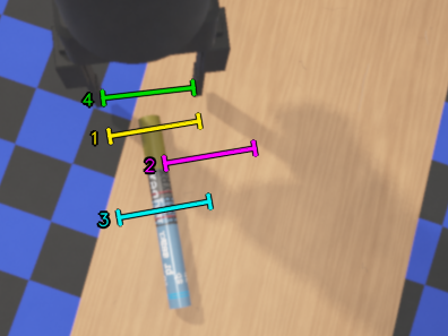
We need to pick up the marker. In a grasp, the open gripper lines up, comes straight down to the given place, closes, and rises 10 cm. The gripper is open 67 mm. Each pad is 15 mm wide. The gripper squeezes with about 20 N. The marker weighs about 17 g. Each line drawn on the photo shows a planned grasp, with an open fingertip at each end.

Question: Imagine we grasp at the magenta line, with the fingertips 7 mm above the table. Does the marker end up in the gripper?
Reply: No
